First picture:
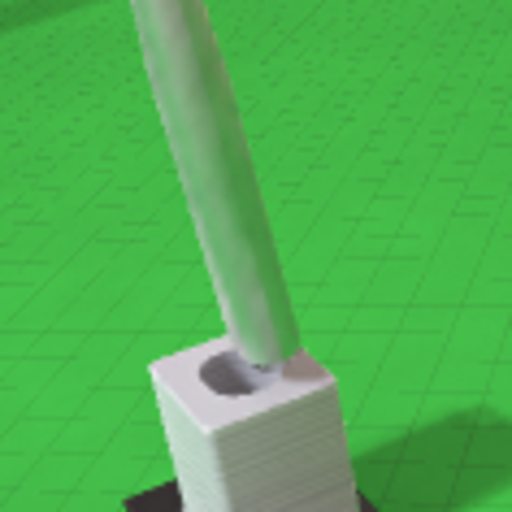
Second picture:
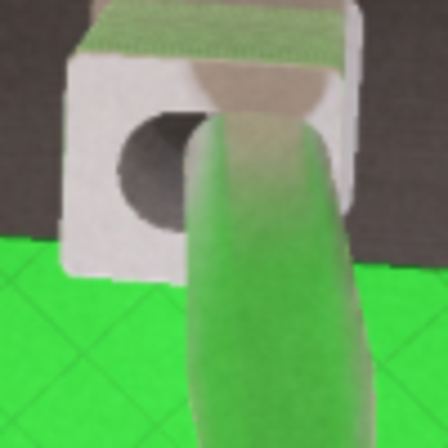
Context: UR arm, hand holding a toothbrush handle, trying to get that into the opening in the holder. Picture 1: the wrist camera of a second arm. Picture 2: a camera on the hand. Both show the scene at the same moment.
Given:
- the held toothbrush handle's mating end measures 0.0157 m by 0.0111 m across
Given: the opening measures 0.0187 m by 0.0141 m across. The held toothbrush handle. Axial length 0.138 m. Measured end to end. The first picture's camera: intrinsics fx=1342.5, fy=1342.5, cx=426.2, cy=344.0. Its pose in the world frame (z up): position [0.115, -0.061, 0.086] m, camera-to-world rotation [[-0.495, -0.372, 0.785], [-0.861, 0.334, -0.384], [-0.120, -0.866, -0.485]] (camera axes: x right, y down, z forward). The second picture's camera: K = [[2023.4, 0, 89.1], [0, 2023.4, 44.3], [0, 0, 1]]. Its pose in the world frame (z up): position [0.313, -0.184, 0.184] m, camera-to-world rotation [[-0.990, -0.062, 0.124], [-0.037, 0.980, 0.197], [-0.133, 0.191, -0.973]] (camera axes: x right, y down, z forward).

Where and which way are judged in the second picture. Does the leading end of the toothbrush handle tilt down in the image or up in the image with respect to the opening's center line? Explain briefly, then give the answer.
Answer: Leading end at (255, 148)
50 mm back along its center line: (277, 347)
If it were straight, that would be at (224, 288)
The difference has a component of 58.5 px down in the image
At about 11.09 px/mm, that's 58.5 / 11.09 = 5.3 mm
Its back end leans asin(5.3 / 50) = 6° that way, so its leading end points up in the image
=> up

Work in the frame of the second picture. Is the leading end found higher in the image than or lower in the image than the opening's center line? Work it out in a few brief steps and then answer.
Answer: Leading end at (255, 148), opening at (199, 173)
Gap along the axis ≈ 4.0 mm
Pushed straight in, it lands at (257, 140)
Its miss has a component of 35.5 px up in the image
Scale that way ≈ 8.65 px/mm
Offset = 35.5 / 8.65 = 4.1 mm
=> higher

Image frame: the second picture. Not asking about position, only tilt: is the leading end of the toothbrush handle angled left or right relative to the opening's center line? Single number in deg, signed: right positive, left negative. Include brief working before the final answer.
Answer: Leading end at (255, 148)
50 mm back along its center line: (277, 347)
If it were straight, that would be at (224, 288)
The difference has a component of 53.2 px right
At about 11.64 px/mm, that's 53.2 / 11.64 = 4.6 mm
Its back end leans asin(4.6 / 50) = 5° that way, so its leading end points left
=> -5

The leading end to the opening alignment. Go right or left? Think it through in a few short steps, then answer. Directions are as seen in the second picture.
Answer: Leading end at (255, 148), opening at (199, 173)
Gap along the axis ≈ 4.0 mm
Pushed straight in, it lands at (257, 140)
Its miss has a component of 58.1 px right
Scale that way ≈ 8.91 px/mm
Offset = 58.1 / 8.91 = 6.5 mm
=> left

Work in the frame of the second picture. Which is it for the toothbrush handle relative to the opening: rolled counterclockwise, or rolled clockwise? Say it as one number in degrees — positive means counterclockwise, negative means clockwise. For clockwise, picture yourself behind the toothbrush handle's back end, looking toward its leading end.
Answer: -1
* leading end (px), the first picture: (270, 357)
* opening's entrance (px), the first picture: (239, 371)
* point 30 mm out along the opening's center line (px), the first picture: (208, 225)
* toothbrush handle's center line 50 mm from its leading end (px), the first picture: (199, 114)
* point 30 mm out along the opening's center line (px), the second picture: (174, 250)
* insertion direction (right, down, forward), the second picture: [0.13, -0.19, 0.97]
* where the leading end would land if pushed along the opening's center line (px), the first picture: (274, 376)
